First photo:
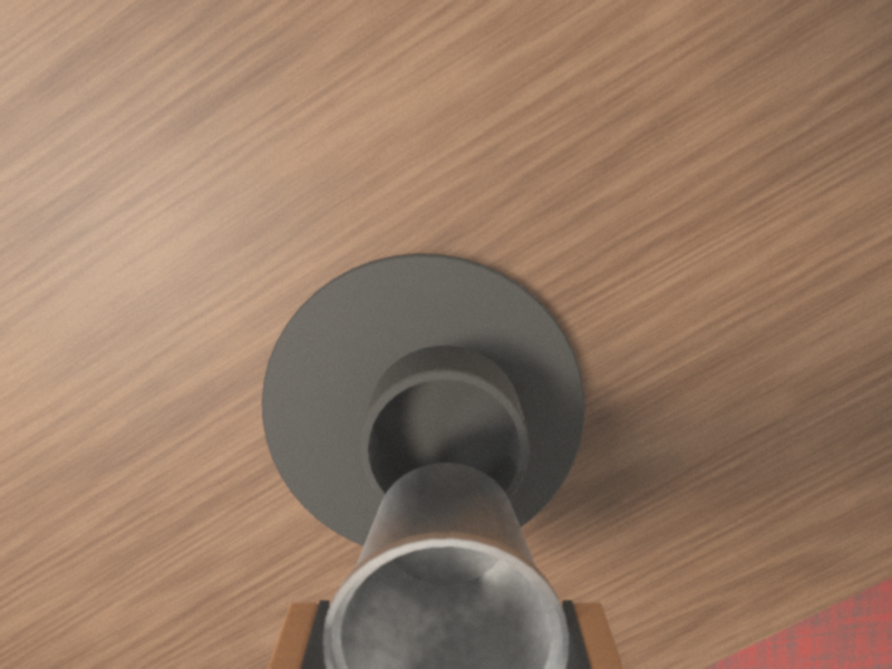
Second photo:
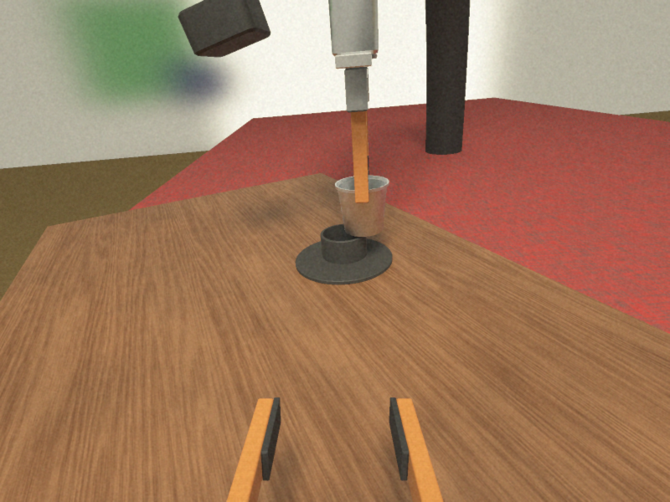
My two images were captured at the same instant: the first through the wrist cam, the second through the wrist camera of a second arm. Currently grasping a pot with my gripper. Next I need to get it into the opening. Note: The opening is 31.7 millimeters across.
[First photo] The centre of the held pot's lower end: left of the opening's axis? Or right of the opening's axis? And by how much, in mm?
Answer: Right, 0.4 mm

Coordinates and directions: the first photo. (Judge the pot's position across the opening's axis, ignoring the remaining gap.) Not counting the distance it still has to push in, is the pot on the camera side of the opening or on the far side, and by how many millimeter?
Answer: On the far side, 16.1 mm.

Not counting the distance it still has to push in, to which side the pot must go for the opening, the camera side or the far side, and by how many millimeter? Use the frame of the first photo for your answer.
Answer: To the camera side, 16.1 mm.
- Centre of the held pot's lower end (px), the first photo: (445, 526)
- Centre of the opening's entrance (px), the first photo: (444, 451)
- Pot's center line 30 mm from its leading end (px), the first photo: (445, 620)
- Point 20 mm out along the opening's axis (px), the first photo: (443, 499)
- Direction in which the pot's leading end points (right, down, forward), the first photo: [0.00, -0.26, 0.97]
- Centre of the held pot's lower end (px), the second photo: (363, 229)
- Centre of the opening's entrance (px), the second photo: (343, 232)
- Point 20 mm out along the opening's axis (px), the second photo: (341, 207)
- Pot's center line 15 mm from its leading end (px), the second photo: (363, 210)
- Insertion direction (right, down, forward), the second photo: [0.08, 0.90, 0.44]
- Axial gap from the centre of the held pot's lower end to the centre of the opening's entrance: 2.0 mm
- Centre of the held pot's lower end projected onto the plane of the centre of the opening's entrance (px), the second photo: (364, 231)
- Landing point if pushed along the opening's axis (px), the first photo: (445, 520)
